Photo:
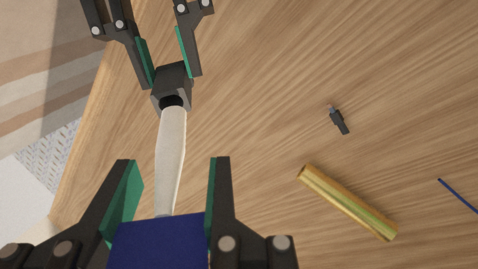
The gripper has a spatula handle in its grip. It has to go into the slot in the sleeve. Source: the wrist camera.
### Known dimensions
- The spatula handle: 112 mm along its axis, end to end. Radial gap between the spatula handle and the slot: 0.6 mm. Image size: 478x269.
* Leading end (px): [174, 109]
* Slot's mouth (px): [170, 103]
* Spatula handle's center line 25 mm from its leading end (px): [171, 136]
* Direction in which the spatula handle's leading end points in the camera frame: [-0.13, -0.59, 0.79]
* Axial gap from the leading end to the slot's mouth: 7.0 mm
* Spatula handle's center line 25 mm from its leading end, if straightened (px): [171, 135]
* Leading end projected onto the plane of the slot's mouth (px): [175, 104]
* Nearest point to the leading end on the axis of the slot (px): [170, 109]
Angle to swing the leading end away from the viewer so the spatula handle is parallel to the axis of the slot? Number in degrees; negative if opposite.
2
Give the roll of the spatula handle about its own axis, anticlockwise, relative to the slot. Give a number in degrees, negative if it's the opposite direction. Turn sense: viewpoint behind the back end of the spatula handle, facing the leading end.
-10
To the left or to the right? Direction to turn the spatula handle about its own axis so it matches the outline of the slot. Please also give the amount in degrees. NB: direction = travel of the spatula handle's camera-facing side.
10 degrees left
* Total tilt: 2 degrees
